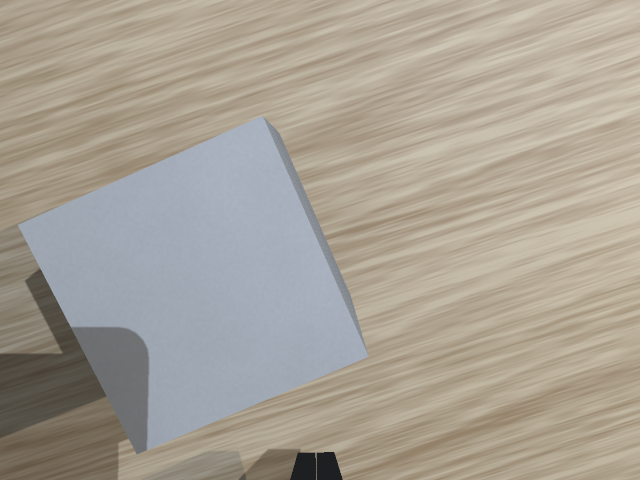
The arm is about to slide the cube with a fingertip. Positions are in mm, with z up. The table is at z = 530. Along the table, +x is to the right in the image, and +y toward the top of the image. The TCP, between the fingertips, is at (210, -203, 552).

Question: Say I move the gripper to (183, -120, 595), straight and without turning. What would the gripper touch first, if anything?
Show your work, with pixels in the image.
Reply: Path of the gripper's tip: (316, 467) to (159, 160)
Height above the table: 22 mm to 65 mm
After 31 mm, a finger hits the cube at (258, 378).
Answer: The cube
